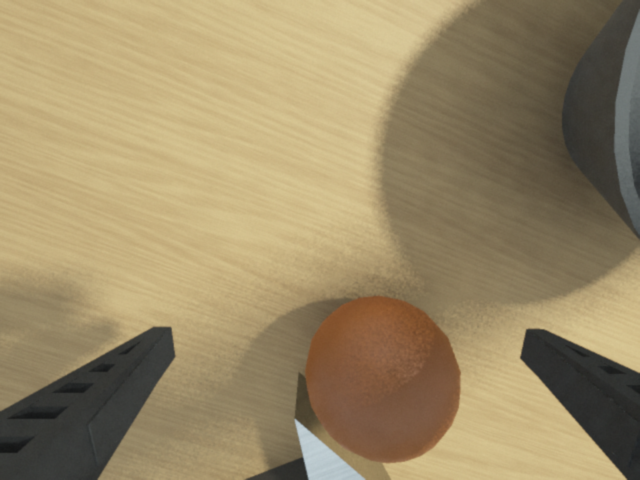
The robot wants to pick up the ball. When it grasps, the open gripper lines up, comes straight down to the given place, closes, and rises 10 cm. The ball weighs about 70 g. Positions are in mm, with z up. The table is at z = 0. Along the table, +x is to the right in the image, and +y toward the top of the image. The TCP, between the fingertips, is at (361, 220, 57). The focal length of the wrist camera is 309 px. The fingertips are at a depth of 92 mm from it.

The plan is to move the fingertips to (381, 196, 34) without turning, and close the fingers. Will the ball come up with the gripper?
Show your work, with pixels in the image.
Open fingertips: (261, 361) and (525, 362)
Their height above the table: 34 mm
Way in: clear.
The fingers overlap it by 27 mm from their tips.
Width at the pads: 59 mm
Once gripped, the pads press on it about 15° from head-on.
Weight: about 70 g
Center of mass: (379, 371), 7 mm horizontally from the middle of where it's gripped
The pads can hold that.
Answer: Yes.

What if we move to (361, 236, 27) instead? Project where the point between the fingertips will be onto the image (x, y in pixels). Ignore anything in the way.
(342, 259)
